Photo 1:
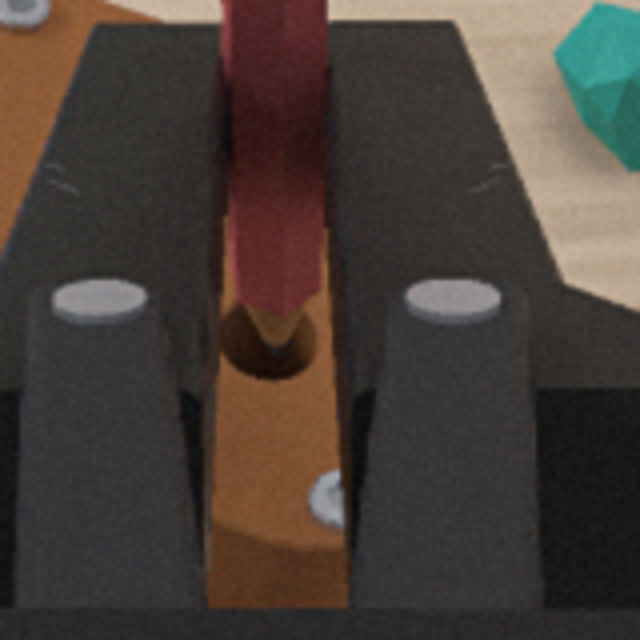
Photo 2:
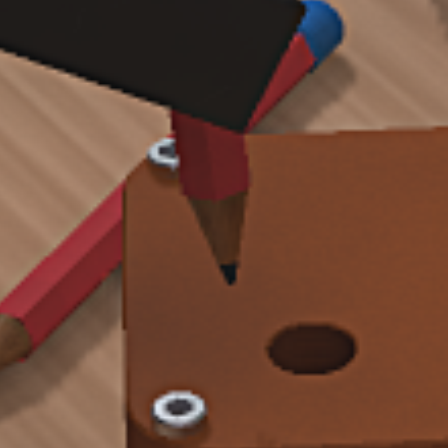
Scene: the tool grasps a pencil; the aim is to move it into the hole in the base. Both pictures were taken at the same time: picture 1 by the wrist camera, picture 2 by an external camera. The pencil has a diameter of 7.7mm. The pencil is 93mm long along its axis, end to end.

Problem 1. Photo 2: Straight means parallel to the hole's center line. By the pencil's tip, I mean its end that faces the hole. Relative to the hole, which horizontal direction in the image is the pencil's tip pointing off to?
Right

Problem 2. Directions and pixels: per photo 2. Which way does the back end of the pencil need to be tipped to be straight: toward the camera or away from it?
The back end needs to be tipped toward the camera.

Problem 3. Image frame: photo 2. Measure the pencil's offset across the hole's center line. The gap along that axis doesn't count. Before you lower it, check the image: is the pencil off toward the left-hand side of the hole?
Yes

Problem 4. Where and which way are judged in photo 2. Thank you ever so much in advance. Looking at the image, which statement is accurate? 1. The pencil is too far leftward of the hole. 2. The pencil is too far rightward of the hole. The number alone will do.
1

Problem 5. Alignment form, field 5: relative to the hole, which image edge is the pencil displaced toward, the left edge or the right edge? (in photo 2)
Left edge

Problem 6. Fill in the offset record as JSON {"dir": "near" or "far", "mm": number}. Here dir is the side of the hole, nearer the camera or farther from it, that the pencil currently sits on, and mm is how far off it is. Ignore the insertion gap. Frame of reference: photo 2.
{"dir": "near", "mm": 2.3}
